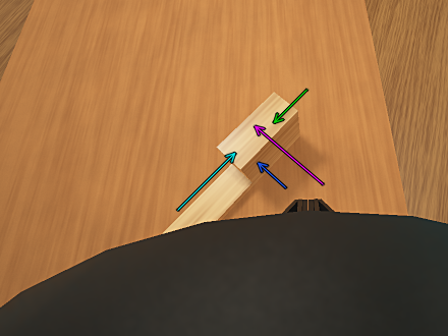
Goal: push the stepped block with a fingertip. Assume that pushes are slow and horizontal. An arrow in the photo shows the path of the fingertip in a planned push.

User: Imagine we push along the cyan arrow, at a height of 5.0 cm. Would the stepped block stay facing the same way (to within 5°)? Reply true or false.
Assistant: true
